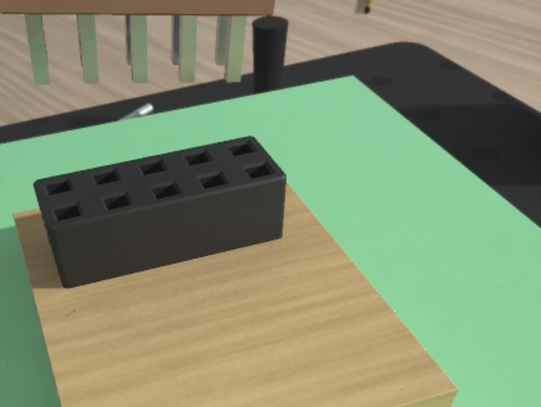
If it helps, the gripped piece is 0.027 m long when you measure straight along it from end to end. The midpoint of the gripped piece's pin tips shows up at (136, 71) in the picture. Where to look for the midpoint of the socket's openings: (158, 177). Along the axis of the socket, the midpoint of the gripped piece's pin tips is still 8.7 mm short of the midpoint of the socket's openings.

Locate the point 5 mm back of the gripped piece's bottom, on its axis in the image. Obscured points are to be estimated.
(135, 37)

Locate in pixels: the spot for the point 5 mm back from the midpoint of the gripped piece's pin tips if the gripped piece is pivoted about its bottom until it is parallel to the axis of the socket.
(132, 37)

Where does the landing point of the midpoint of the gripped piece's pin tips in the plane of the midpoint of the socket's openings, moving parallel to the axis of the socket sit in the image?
(142, 124)

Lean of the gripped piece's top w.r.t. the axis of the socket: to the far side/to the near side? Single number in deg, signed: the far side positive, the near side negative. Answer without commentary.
1

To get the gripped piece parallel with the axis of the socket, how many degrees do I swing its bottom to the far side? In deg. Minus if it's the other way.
1

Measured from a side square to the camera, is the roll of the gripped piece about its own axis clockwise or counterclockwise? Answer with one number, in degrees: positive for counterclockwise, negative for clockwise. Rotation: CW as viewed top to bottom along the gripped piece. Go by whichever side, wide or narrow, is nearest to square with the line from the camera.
6

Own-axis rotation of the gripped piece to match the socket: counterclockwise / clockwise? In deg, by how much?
7° counterclockwise

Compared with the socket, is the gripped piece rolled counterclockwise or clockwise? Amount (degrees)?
7° clockwise

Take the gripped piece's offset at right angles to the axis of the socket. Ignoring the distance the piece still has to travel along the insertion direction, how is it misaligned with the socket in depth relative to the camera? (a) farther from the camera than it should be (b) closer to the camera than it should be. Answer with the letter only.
a

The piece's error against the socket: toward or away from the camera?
Away

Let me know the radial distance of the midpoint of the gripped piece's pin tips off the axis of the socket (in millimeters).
19.6
